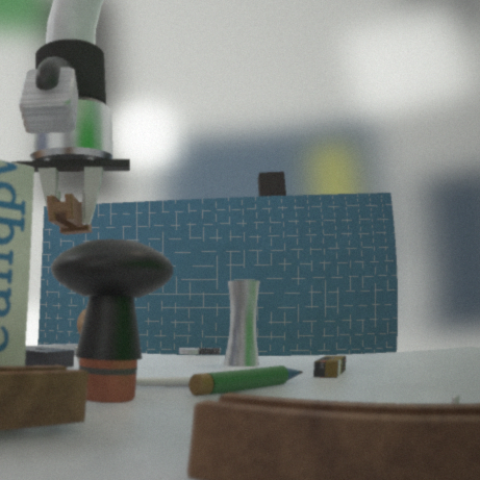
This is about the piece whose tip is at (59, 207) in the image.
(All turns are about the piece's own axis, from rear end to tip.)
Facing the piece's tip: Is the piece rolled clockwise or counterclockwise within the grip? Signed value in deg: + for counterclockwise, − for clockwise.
5
